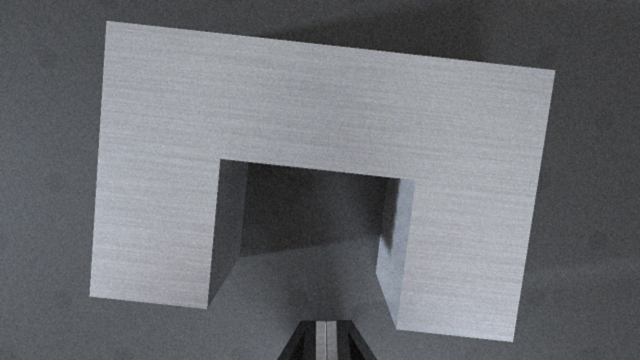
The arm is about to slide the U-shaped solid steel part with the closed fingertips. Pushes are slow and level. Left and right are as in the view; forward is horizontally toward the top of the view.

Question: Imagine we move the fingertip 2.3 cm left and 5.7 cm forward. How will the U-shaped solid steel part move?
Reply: It slides, and turns clockwise by about 15° (seen from above).

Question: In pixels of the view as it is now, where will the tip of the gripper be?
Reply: (226, 103)

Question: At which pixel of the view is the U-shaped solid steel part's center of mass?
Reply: (319, 159)

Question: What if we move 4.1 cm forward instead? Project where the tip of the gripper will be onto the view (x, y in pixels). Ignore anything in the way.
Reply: (326, 175)

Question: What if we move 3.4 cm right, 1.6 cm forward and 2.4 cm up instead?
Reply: (507, 317)
